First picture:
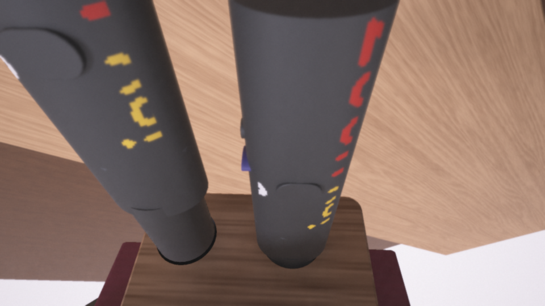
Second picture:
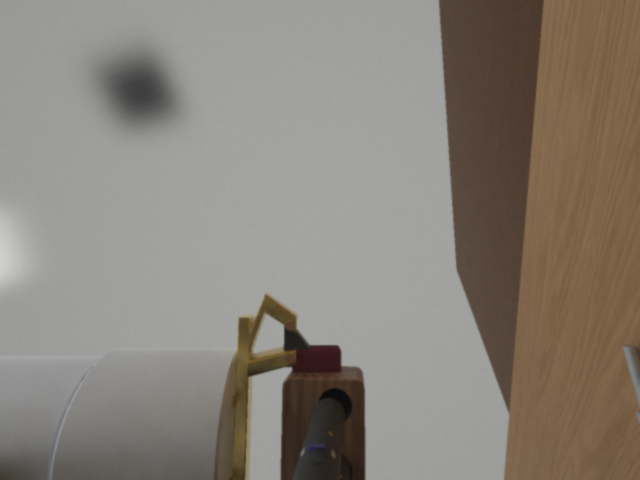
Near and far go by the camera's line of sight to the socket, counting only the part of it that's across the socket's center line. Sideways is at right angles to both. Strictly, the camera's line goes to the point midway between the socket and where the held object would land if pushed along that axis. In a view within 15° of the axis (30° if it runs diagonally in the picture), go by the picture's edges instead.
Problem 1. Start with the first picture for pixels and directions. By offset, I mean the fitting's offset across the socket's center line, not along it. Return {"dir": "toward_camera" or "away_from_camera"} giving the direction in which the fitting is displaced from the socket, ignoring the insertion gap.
{"dir": "toward_camera"}
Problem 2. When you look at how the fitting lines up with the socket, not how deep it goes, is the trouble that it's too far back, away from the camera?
No
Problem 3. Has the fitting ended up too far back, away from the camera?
No
